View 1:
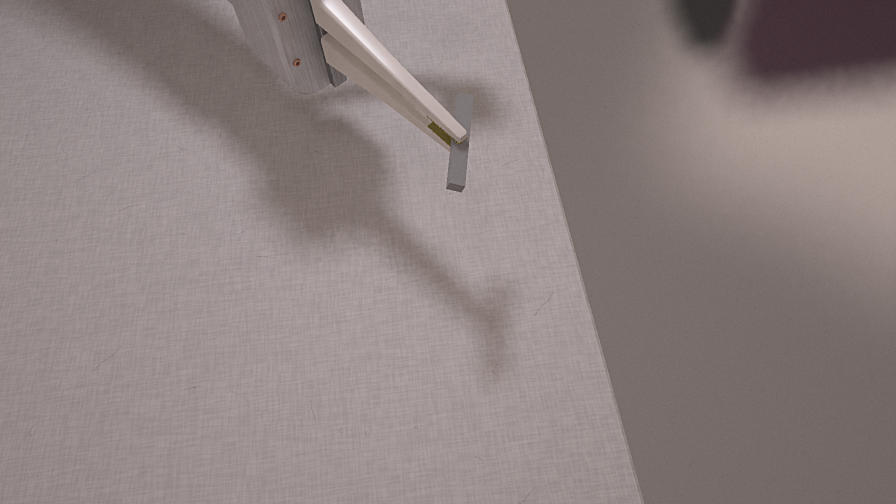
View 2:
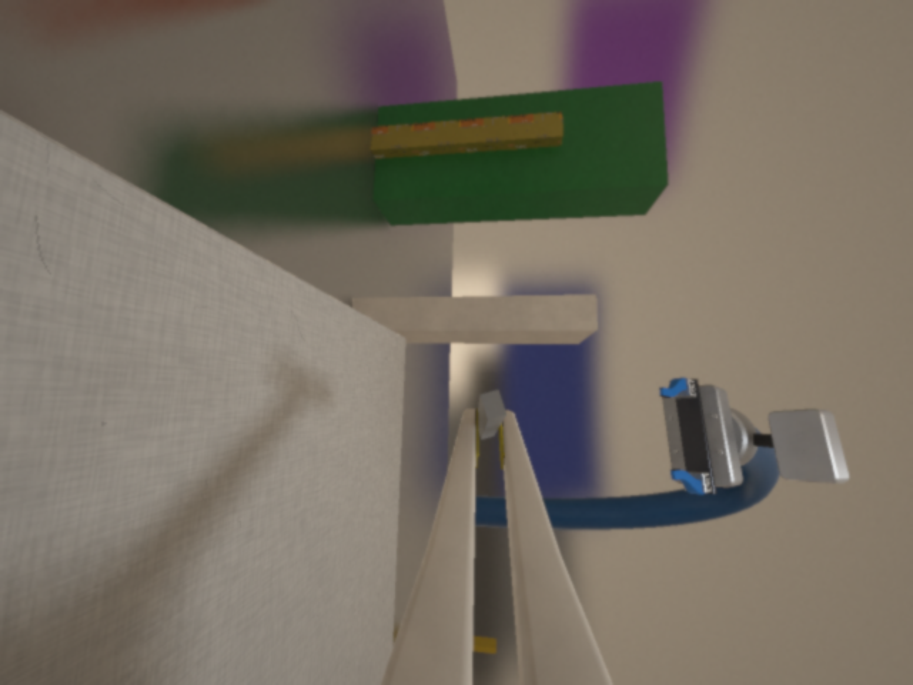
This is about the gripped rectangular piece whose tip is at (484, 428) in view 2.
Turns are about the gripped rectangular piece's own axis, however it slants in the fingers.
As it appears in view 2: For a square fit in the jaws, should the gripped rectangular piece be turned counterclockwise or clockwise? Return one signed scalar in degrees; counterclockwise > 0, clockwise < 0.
-18
